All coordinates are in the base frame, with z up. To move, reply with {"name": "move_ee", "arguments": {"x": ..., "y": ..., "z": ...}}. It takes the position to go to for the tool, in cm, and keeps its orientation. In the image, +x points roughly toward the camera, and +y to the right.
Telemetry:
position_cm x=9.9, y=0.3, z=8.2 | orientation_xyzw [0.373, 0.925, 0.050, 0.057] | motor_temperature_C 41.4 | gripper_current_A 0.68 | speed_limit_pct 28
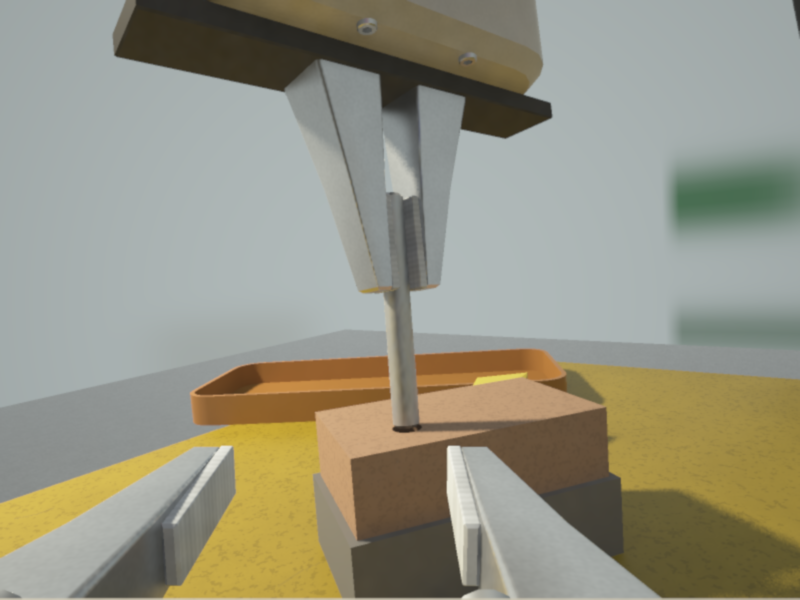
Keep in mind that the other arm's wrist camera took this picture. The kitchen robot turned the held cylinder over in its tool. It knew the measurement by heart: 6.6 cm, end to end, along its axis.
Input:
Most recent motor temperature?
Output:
41.4 C
